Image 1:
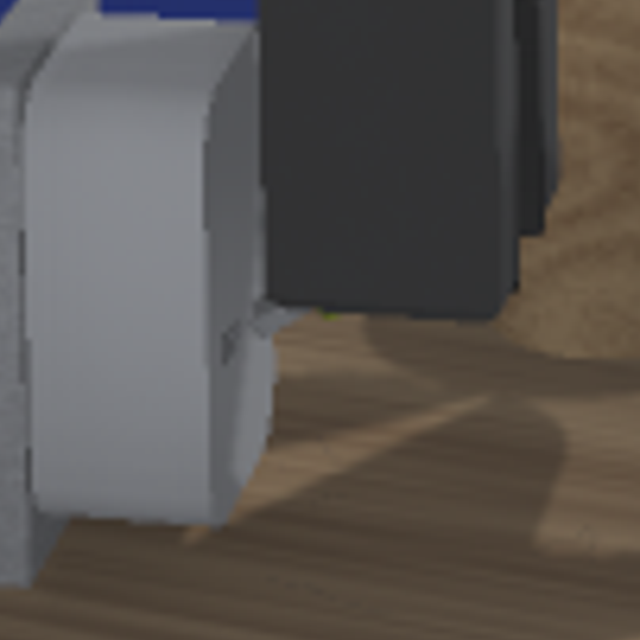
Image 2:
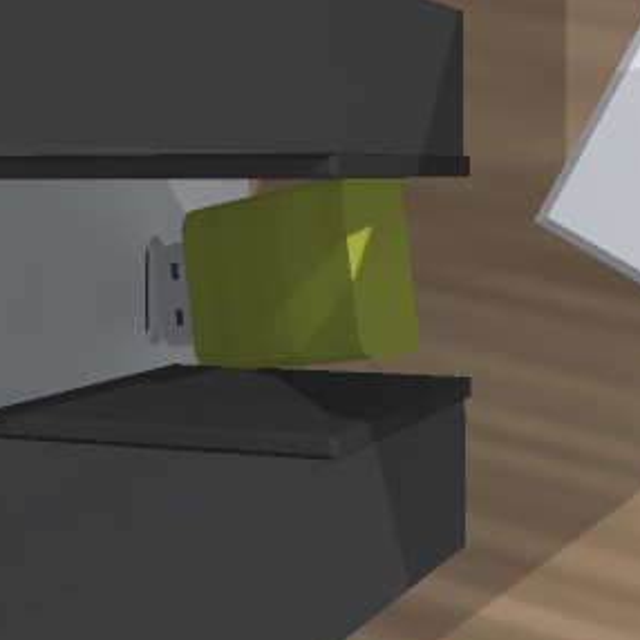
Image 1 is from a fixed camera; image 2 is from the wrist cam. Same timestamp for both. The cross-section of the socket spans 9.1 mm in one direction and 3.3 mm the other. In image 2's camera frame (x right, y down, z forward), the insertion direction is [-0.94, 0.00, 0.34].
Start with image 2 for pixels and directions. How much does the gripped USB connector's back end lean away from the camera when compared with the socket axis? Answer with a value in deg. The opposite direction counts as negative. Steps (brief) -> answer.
If it were straight, the gripped USB connector would be seen about 61° from end-on
It's seen about 29° from end-on
Its back end leans 61 - 29 = 32° closer to the camera, so its leading end points farther from the camera
So: -32
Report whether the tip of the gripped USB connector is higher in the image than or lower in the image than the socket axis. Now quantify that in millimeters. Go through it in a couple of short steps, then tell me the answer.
Leading end at [170, 296], socket at [155, 290]
Gap along the axis ≈ 2.9 mm
Pushed straight in, it lands at [139, 295]
Its miss has a component of 5.1 px down in the image
Scale that way ≈ 12.12 px/mm
Offset = 5.1 / 12.12 = 0.4 mm
So: 0.4 mm lower
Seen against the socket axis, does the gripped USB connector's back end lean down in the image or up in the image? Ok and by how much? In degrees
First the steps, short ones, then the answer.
Leading end at [170, 296]
20 mm back along its center line: [309, 274]
If it were straight, that would be at [402, 302]
The difference has a component of 24.2 px up in the image
At about 13.59 px/mm, that's 24.2 / 13.59 = 1.8 mm
Its back end leans asin(1.8 / 20) = 5° that way, so its leading end points down in the image
So: 5° up
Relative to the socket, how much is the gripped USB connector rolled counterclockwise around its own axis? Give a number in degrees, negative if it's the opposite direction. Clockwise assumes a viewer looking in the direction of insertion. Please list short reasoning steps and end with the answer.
Across its leading end, its midline runs from [165, 246] to [176, 346]
Matched to the socket, that would run from [165, 246] to [176, 346]
So it's rolled about 0°
So: 0
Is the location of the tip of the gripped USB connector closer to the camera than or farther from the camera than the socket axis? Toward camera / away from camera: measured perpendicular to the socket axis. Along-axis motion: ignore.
closer
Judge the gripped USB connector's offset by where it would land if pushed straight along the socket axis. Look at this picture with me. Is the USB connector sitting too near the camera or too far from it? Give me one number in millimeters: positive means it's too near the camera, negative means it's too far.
+2.6 mm
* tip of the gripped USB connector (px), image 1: [258, 319]
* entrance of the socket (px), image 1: [231, 341]
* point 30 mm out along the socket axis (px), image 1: [522, 362]
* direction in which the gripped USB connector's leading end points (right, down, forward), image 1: [-0.83, 0.52, 0.20]
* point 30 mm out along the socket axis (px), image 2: [501, 299]
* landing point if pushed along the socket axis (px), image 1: [230, 317]
